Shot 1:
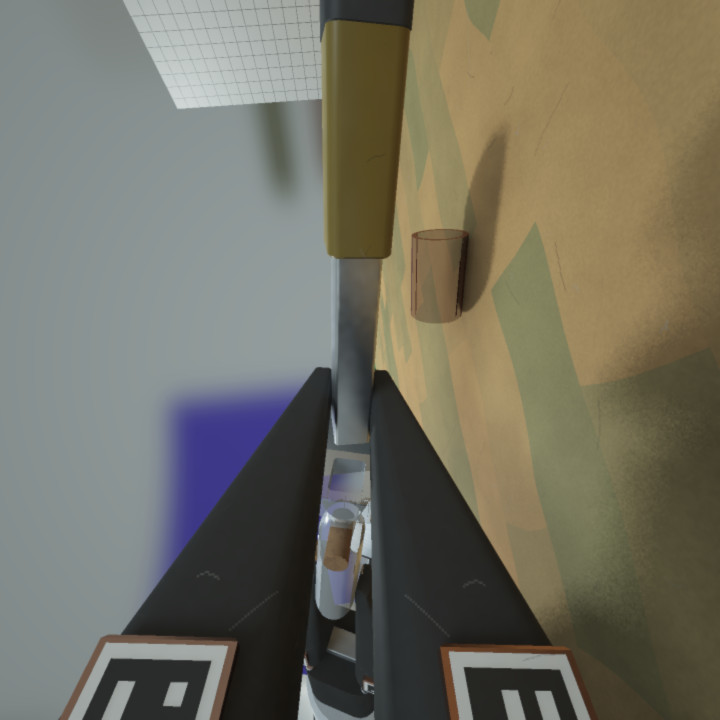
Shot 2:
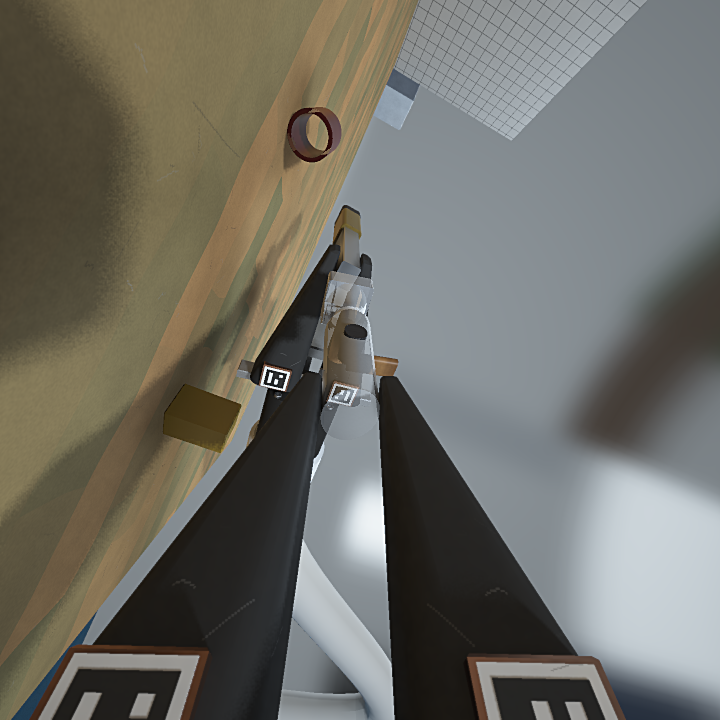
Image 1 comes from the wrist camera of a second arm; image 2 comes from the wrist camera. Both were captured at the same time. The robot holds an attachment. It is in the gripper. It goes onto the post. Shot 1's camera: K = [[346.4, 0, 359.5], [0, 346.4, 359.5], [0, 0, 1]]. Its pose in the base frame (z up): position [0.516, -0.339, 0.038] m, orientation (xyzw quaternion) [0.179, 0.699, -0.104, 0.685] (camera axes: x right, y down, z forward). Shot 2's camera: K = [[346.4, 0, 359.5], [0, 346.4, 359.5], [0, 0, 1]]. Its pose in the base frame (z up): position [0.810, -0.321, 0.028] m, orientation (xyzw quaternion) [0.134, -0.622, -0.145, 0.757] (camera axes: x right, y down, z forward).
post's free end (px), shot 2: (346, 276)

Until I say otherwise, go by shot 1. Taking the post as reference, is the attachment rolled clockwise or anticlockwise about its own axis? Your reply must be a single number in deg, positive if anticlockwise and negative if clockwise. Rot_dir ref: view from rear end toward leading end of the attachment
14

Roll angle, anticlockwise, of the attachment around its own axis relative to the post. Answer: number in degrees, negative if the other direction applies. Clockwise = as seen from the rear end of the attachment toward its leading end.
14
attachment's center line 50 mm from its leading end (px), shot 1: (338, 559)
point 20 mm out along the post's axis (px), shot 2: (345, 294)

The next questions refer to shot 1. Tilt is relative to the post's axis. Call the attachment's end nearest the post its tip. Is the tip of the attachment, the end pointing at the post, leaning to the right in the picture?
Yes

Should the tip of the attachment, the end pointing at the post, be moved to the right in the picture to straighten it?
No
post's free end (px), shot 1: (349, 428)

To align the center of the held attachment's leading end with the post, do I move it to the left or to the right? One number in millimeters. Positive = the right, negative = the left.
0.2
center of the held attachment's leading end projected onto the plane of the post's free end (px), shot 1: (348, 428)
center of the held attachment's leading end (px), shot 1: (347, 474)

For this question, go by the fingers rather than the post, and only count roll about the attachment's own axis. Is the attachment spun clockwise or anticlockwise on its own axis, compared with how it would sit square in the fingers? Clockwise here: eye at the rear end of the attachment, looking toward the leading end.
clockwise
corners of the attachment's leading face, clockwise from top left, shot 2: (329, 270), (373, 279), (360, 320), (320, 313)
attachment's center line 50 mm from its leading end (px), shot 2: (348, 369)
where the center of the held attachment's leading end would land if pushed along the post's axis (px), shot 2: (346, 277)
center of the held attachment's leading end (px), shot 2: (345, 296)

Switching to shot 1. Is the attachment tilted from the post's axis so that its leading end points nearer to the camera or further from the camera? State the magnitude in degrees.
further, 3°

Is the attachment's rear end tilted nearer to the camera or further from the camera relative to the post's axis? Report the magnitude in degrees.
nearer, 3°
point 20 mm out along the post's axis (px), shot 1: (348, 470)

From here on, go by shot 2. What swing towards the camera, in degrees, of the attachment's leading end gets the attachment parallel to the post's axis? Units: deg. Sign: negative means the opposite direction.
-4

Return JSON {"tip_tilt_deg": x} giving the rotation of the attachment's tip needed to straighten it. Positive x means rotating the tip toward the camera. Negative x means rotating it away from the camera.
{"tip_tilt_deg": -4}
